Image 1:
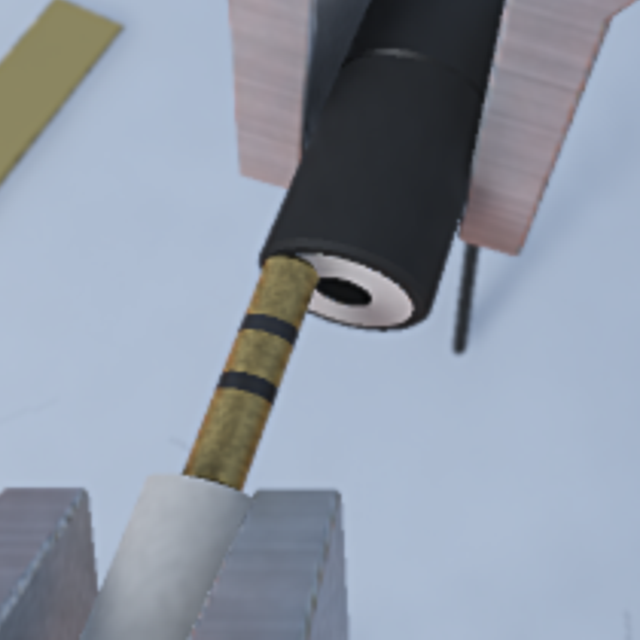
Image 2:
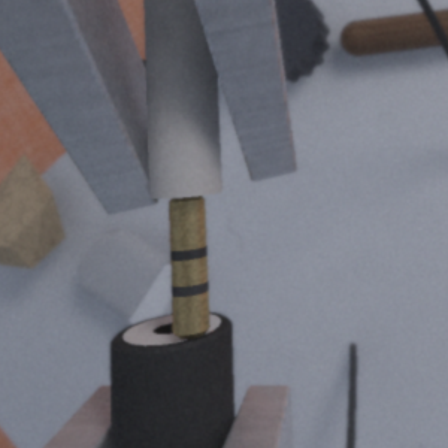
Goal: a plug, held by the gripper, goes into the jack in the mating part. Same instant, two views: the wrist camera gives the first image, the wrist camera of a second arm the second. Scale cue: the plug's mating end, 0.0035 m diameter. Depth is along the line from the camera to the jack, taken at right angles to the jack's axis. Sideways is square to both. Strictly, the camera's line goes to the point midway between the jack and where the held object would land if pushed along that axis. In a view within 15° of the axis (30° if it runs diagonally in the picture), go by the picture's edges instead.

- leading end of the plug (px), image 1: [294, 263]
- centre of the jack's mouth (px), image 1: [343, 291]
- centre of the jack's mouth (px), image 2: [173, 328]
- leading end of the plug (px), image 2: [191, 334]
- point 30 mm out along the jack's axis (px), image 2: [167, 46]
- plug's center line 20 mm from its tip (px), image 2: [184, 136]
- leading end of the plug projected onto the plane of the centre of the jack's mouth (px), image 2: [191, 336]
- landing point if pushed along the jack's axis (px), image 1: [296, 260]
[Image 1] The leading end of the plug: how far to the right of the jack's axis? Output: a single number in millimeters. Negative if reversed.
-3.6
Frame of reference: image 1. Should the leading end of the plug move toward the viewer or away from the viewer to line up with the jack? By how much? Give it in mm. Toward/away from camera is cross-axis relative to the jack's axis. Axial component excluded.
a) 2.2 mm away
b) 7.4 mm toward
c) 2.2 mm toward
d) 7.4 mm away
a
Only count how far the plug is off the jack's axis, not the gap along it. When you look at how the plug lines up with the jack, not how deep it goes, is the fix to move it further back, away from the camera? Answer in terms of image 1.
Yes
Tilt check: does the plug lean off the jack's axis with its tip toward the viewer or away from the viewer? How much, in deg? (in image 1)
toward, 1 degree
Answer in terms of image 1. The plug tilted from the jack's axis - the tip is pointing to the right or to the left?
left
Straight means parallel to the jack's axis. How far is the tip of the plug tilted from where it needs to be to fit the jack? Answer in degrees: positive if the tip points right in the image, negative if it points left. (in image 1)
-2°
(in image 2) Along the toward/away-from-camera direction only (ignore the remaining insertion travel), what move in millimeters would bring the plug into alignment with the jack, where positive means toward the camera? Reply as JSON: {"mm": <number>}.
{"mm": -3.8}
